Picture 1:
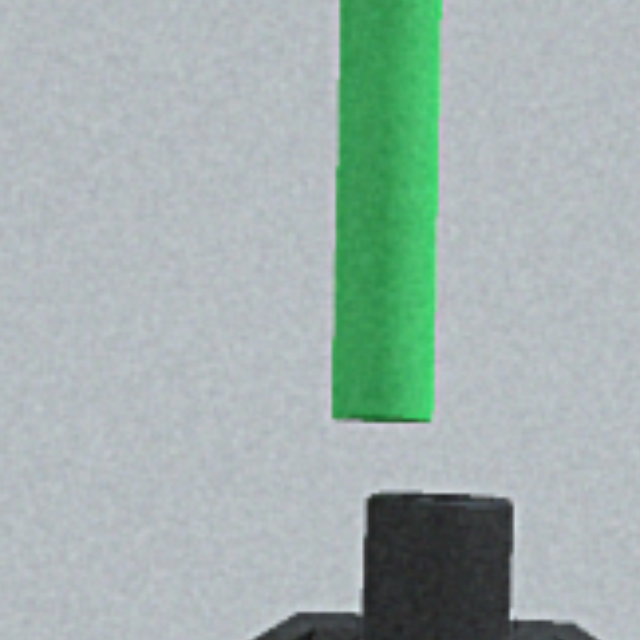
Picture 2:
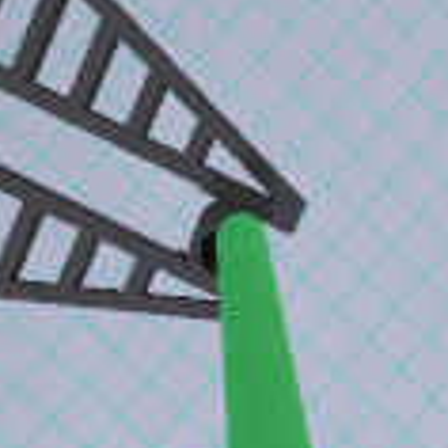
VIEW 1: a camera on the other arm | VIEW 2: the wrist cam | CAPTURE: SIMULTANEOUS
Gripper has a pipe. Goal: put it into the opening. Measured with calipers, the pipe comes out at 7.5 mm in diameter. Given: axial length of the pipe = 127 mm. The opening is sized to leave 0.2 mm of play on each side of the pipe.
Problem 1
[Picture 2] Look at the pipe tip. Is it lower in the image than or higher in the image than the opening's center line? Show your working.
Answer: Tip at [241, 237], opening at [222, 253]
Gap along the axis ≈ 5.4 mm
Pushed straight in, it lands at [242, 231]
Its miss has a component of 22.2 px up in the image
Scale that way ≈ 6.39 px/mm
Offset = 22.2 / 6.39 = 3.5 mm
=> higher
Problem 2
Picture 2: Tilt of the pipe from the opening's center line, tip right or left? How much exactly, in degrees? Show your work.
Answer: Tip at [241, 237]
50 mm back along its center line: [251, 312]
If it were straight, that would be at [227, 310]
The difference has a component of 23.7 px right
At about 8.27 px/mm, that's 23.7 / 8.27 = 2.9 mm
Its rear end leans asin(2.9 / 50) = 3° that way, so its tip points left
=> left, 3°
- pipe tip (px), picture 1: [382, 419]
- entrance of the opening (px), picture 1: [440, 496]
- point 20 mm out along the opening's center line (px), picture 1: [450, 219]
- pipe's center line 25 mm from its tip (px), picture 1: [389, 81]
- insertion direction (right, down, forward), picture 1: [-0.04, 1.00, 0.01]
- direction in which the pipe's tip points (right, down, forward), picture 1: [-0.02, 1.00, -0.04]
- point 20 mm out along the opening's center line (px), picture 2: [216, 279]
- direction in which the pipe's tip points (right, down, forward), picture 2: [-0.06, -0.21, 0.98]
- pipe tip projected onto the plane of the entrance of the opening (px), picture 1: [379, 493]
